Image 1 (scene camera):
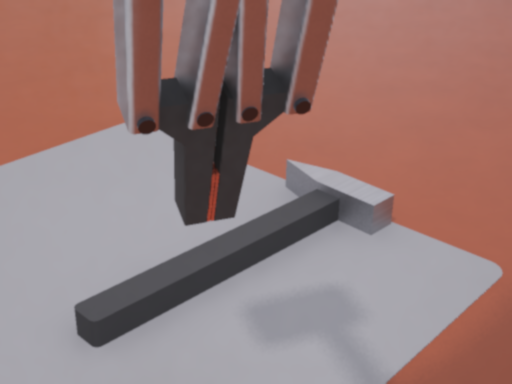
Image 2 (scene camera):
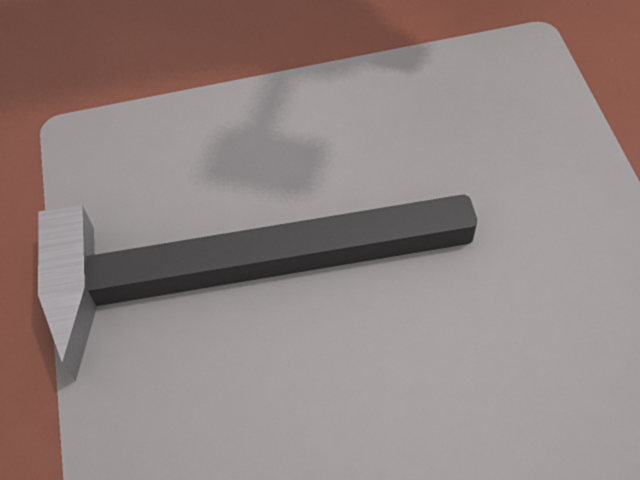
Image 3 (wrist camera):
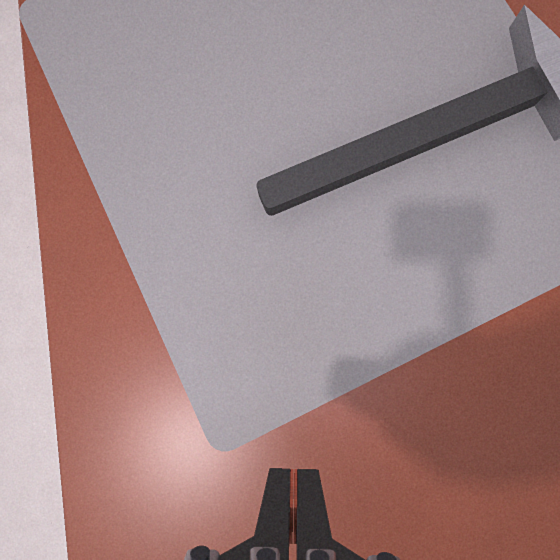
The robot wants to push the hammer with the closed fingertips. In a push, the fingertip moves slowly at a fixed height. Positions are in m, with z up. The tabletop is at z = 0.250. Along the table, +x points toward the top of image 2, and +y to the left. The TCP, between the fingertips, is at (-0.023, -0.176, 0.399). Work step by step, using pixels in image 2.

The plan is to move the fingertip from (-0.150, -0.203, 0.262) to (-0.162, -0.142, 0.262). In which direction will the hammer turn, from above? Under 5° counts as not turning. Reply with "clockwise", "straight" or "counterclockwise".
Center of mass: (96, 273)
Path: (541, 187) to (429, 209)
Looking along the push, its line passes 0.001 m right of the center of mass.
That leaves almost no lever to turn it.
Answer: straight
